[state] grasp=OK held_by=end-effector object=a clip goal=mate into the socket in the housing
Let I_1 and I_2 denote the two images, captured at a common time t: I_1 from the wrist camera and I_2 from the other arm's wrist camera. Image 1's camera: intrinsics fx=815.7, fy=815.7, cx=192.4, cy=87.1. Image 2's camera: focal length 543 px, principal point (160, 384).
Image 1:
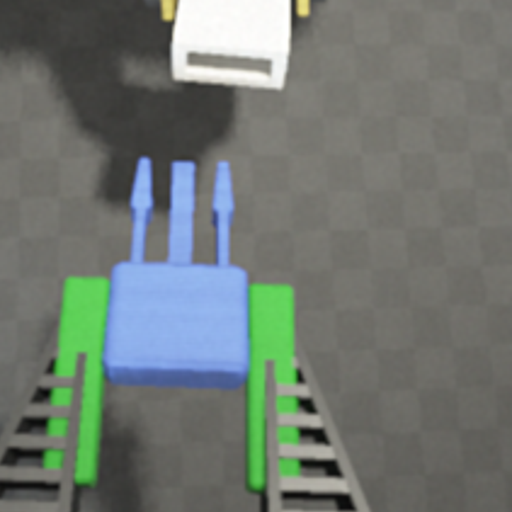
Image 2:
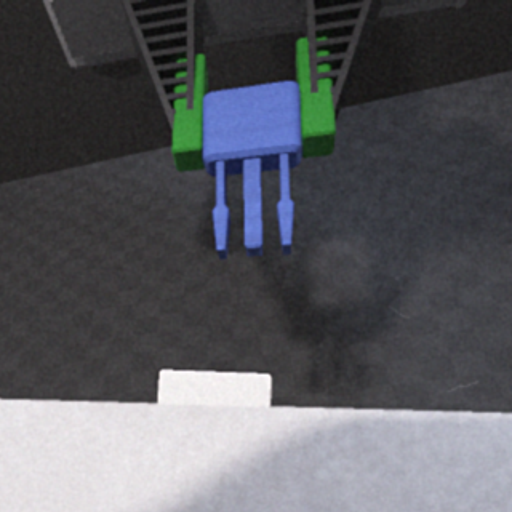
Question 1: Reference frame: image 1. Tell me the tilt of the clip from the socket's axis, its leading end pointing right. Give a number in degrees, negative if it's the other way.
-4
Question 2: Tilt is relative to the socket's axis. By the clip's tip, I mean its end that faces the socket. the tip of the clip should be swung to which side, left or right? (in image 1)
right
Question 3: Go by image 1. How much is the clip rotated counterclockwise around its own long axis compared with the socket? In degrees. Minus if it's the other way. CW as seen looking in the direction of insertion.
0
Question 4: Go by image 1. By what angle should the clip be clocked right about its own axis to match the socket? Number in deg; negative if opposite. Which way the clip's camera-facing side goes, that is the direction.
0
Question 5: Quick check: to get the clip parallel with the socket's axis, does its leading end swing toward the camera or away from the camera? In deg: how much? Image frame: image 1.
Away, 3 deg
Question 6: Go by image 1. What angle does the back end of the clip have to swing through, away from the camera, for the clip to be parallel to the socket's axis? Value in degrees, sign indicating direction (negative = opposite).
-3
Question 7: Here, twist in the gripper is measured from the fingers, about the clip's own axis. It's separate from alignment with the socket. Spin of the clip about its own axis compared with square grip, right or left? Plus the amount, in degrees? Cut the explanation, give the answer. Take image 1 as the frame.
0 deg
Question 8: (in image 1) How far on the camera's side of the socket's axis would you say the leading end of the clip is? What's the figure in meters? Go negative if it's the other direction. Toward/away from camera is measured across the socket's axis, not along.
-0.0011
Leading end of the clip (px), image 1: (183, 170)
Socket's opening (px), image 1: (228, 65)
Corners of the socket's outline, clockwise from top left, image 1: (185, 50), (274, 58), (271, 80), (184, 72)
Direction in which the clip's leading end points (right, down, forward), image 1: [0.02, -0.74, 0.67]
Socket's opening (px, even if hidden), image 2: (217, 375)
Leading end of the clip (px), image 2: (254, 252)
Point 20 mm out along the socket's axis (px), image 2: (222, 282)
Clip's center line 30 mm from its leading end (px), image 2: (251, 125)
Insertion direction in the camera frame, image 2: [-0.07, 0.99, -0.11]
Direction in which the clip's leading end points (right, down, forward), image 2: [-0.01, 0.98, -0.18]
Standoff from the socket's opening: 0.0269 m
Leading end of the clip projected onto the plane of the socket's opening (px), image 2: (247, 377)
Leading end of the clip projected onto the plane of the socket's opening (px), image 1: (197, 66)
